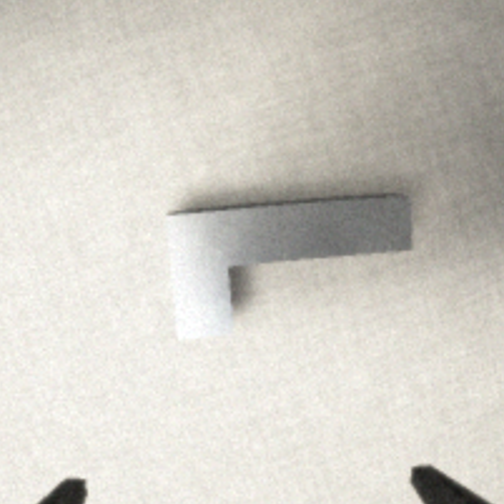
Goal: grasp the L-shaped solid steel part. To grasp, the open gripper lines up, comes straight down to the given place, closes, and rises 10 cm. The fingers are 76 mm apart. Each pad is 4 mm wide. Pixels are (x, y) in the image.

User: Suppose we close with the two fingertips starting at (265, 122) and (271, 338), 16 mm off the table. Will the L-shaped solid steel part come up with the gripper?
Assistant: Yes
